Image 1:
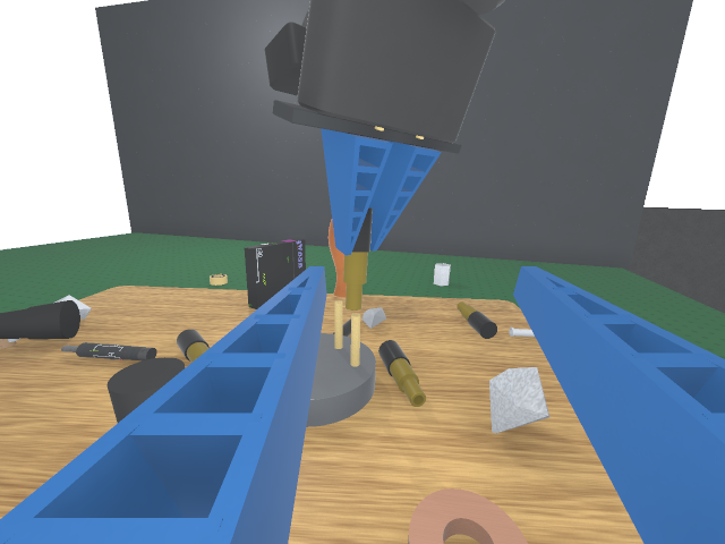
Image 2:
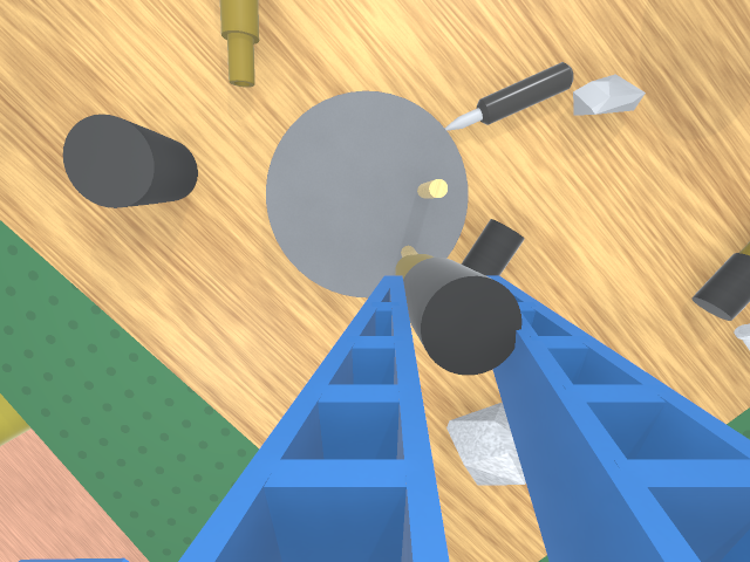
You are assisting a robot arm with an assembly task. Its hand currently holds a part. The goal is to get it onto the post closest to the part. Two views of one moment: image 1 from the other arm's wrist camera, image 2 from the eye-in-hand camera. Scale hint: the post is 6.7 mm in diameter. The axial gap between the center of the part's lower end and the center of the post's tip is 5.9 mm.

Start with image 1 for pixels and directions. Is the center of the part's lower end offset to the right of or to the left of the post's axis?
Left
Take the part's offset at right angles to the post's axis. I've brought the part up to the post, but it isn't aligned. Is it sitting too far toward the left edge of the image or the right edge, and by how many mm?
The left edge, 1.8 mm
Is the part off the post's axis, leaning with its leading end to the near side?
Yes
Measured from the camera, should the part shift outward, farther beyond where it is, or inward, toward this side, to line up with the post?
Outward
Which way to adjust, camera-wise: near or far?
Far.
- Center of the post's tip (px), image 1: (355, 314)
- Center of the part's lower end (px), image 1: (353, 308)
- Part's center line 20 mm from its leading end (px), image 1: (354, 280)
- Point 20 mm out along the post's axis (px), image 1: (356, 288)
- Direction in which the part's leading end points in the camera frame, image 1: [-0.06, 0.98, 0.18]
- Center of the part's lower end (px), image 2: (410, 270)
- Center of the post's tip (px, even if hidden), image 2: (416, 266)
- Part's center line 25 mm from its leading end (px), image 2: (424, 283)
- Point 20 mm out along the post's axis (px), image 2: (423, 277)
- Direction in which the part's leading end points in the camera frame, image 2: [-0.07, -0.18, 0.98]
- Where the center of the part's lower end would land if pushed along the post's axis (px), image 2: (409, 267)
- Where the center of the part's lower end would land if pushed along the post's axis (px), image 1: (353, 315)
